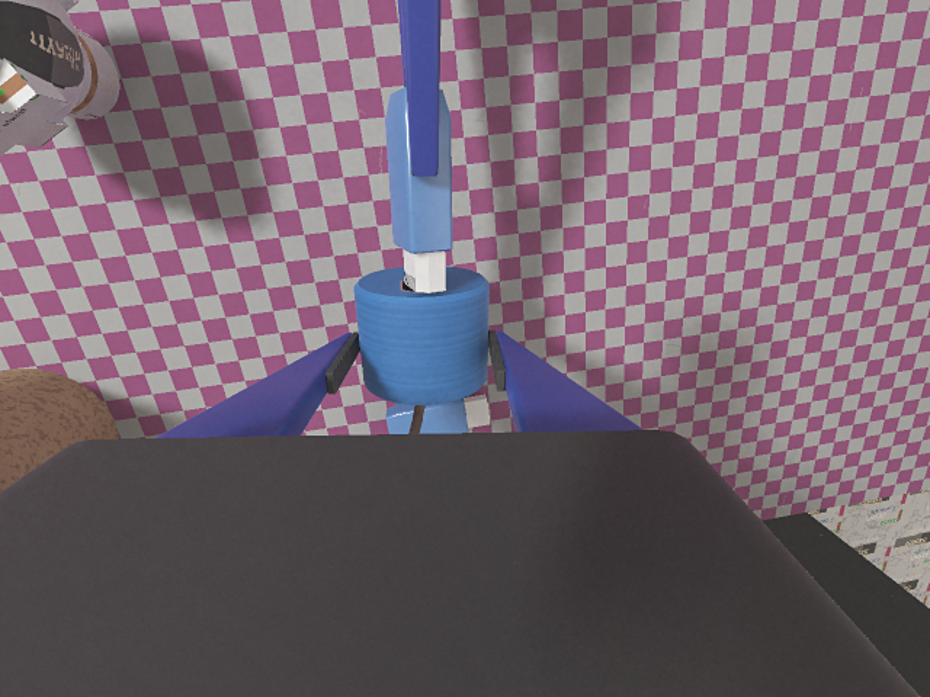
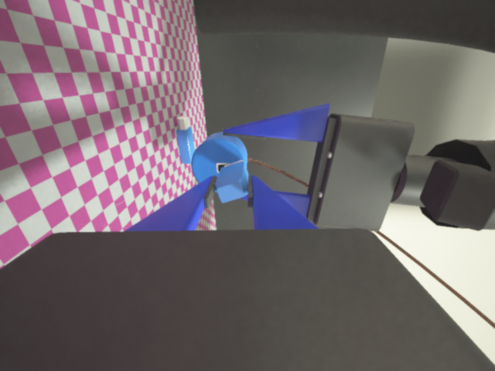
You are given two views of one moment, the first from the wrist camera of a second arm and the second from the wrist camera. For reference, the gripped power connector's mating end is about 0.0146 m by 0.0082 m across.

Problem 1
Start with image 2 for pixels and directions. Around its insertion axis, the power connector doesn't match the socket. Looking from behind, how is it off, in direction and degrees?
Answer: Counter-clockwise by 17°
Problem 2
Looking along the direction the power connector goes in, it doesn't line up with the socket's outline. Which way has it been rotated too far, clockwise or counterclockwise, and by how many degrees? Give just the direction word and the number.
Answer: counterclockwise 17
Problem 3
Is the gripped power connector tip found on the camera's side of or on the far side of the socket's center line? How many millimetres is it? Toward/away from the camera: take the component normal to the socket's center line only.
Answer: 3.7 mm to the camera's side
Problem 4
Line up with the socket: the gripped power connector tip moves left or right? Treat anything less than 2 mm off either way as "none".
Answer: left
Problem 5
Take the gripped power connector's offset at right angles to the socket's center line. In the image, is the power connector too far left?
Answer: No
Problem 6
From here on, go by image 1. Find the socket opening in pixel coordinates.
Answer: [416, 284]
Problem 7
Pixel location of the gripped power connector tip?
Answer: [423, 286]
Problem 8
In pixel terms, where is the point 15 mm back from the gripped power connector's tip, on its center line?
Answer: [421, 235]
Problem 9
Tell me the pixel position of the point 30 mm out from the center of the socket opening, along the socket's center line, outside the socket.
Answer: [411, 181]
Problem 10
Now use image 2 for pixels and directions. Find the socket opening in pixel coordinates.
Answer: [227, 169]
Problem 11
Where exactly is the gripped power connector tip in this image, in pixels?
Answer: [235, 167]
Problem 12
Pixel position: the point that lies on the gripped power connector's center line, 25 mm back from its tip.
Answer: [233, 178]
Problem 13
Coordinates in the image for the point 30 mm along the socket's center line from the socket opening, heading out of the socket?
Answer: [223, 183]
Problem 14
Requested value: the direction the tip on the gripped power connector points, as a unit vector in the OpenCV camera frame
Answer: [0.01, -0.36, 0.93]
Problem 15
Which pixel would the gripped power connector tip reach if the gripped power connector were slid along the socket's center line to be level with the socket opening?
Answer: [235, 167]
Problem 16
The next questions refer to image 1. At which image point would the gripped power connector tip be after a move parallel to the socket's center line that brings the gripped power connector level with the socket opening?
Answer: [423, 290]
